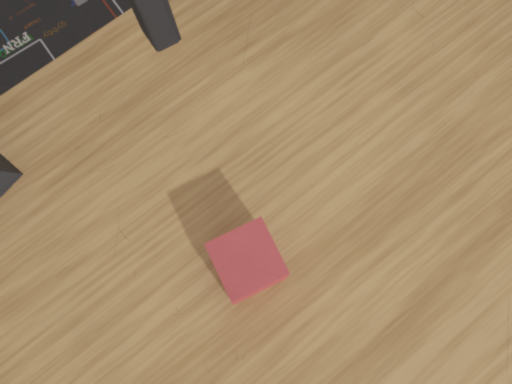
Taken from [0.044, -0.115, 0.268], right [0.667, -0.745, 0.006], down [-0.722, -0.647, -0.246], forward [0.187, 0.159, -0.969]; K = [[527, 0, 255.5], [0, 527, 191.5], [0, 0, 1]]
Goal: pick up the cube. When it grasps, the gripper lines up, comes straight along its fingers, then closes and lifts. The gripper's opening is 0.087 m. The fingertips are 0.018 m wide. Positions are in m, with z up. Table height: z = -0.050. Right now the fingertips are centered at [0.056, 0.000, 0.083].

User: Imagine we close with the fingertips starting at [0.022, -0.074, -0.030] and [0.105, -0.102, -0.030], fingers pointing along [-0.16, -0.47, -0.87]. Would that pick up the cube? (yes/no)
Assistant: yes
